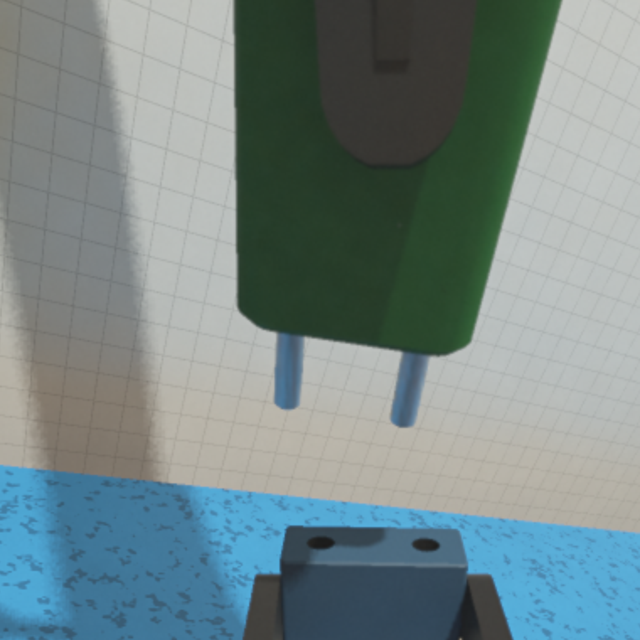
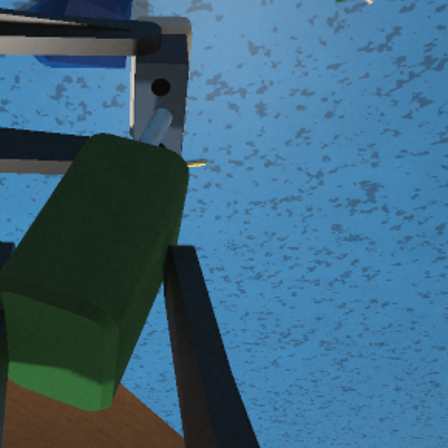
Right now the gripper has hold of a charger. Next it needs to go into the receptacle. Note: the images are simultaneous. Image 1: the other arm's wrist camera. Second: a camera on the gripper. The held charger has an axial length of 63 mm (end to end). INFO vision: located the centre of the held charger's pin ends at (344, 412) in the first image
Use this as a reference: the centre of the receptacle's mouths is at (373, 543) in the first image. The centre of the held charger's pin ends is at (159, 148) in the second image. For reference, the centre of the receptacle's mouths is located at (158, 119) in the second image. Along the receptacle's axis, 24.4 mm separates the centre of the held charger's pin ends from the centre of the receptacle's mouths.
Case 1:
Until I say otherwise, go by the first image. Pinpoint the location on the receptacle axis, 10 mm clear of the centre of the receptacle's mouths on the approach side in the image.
(375, 493)

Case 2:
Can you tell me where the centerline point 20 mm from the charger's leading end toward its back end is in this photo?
(359, 295)

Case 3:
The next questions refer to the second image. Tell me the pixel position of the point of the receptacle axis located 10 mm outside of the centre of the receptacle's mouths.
(158, 138)

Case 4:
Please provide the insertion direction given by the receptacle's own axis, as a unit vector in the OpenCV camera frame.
[0.10, -0.63, 0.77]

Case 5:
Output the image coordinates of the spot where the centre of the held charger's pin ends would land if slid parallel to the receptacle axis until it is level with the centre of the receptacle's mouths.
(159, 101)

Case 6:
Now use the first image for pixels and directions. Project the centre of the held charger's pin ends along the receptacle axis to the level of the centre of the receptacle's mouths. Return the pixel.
(343, 543)

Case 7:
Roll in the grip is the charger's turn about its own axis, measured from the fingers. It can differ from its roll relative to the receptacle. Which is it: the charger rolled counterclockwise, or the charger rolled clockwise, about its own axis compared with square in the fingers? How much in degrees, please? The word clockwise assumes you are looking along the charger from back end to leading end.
1 degree counterclockwise

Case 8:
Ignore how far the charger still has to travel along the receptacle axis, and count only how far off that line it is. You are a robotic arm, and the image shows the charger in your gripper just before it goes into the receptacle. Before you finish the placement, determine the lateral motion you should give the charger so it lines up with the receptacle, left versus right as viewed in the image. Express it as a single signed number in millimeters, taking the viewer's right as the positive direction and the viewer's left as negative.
+5.4 mm

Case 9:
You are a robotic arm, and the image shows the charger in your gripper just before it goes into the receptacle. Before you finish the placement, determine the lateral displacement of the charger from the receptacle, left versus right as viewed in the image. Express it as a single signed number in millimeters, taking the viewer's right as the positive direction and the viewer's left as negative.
-5.4 mm

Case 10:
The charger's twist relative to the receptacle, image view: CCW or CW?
CW

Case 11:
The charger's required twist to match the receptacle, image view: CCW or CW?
CCW

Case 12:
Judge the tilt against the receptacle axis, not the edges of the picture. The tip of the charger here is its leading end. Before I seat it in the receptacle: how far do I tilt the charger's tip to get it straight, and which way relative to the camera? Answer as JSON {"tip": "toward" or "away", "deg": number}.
{"tip": "toward", "deg": 17}

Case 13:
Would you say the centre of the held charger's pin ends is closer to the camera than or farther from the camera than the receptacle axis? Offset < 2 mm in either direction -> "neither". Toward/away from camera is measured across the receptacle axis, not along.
neither

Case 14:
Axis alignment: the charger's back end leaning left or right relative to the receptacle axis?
right

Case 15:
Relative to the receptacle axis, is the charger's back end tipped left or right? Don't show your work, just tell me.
right
